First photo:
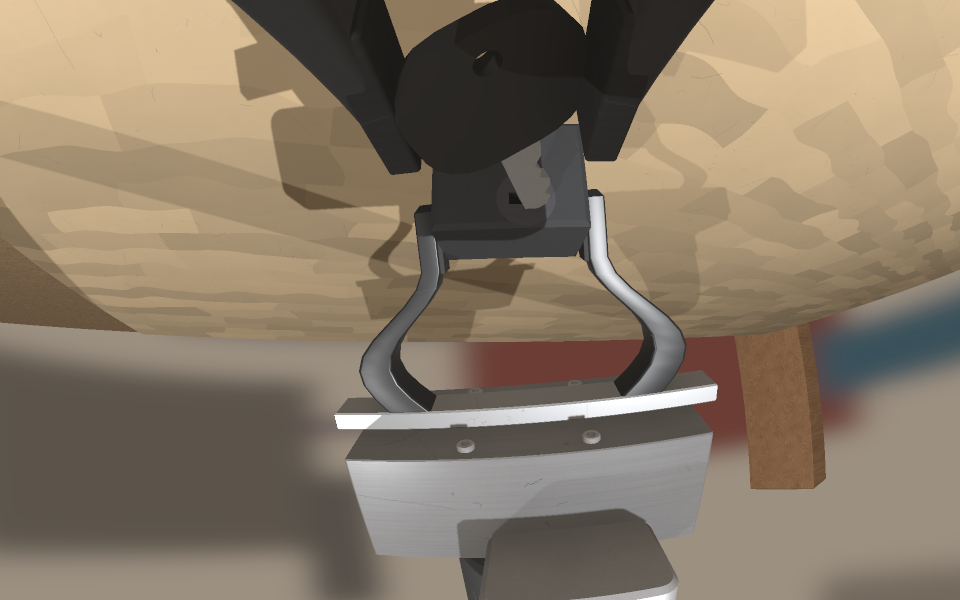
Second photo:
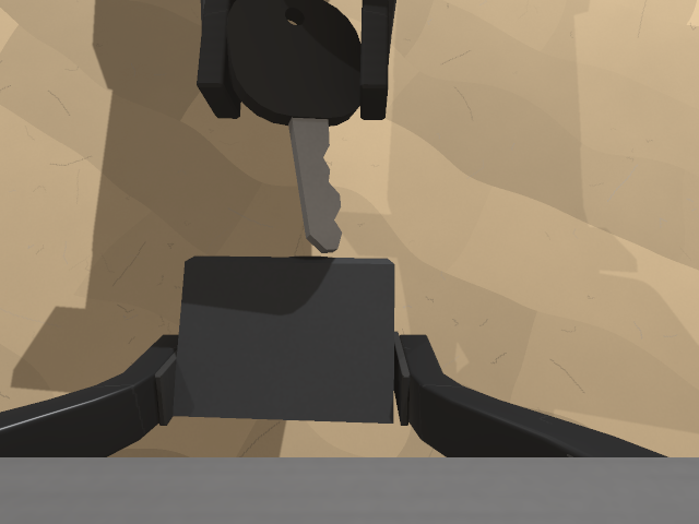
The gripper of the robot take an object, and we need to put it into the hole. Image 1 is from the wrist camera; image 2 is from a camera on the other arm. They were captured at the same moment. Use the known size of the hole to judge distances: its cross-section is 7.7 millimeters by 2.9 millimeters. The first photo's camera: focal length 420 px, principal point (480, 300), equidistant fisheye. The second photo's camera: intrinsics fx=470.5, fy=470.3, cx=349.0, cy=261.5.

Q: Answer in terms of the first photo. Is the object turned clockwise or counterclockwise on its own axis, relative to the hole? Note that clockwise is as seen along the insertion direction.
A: Counterclockwise
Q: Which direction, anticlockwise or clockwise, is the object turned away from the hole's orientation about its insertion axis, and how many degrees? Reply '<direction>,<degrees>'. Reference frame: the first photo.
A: anticlockwise,26
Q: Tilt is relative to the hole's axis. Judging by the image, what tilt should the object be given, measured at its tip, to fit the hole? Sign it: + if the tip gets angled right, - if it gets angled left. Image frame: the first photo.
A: -11°
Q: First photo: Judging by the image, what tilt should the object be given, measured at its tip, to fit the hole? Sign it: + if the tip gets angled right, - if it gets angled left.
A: -11°
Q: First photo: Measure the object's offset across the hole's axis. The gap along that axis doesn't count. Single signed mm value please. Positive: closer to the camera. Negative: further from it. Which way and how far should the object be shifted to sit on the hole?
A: -1
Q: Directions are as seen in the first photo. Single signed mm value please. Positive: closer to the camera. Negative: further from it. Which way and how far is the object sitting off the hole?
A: 1
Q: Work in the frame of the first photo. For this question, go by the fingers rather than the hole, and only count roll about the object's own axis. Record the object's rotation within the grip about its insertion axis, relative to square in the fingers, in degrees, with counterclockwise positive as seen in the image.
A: +24°
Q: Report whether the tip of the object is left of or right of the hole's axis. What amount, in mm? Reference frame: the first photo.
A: Right, 3 mm
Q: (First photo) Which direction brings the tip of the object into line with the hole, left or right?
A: Left
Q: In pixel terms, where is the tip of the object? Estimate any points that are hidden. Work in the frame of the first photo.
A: (539, 201)
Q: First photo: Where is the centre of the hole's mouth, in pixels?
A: (525, 197)
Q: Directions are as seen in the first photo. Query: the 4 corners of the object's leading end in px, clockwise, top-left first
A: (532, 198), (541, 194), (546, 203), (537, 208)
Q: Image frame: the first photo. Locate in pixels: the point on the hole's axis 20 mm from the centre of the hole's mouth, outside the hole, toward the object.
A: (528, 155)
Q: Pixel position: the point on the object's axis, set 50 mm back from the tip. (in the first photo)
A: (475, 41)
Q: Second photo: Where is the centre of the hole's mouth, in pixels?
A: (314, 262)
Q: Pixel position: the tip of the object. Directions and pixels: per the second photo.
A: (329, 251)
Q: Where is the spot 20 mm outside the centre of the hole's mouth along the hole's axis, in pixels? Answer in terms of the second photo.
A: (318, 160)
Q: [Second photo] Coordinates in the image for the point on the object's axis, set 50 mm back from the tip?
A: (290, 11)
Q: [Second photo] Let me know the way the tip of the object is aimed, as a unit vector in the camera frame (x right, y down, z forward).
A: [0.17, 0.97, -0.19]
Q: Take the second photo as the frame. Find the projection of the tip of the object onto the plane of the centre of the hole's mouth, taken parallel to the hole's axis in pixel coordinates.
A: (329, 261)
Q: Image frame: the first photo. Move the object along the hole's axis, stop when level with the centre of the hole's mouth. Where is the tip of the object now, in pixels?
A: (539, 204)
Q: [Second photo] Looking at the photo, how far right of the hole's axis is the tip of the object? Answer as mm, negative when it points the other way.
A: +3
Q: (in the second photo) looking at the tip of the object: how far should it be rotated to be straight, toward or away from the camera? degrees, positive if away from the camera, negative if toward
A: +2°
